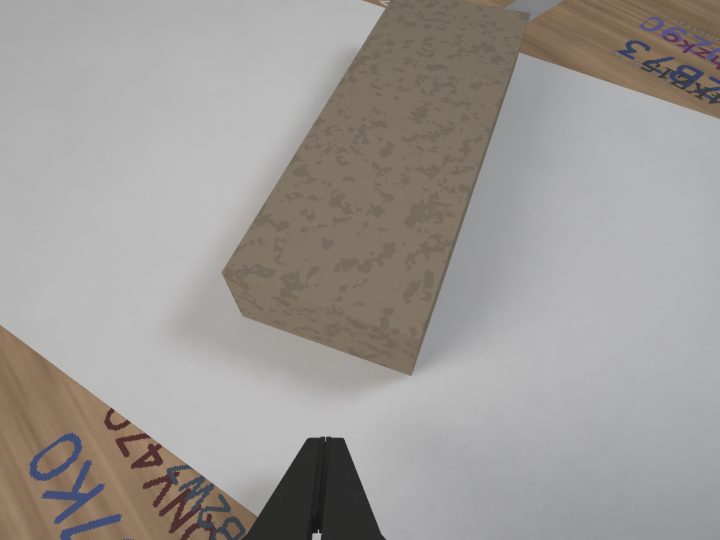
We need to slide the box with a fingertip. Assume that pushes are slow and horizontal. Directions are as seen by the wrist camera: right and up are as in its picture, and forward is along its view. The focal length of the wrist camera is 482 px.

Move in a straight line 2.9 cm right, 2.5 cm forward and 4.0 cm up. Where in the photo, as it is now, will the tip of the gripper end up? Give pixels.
(426, 284)

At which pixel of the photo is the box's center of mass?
(403, 147)

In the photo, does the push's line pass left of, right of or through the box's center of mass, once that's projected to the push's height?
Right of it

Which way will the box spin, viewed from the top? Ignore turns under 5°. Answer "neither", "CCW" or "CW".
CCW

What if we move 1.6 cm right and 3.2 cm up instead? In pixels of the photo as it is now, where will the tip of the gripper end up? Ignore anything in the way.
(387, 319)
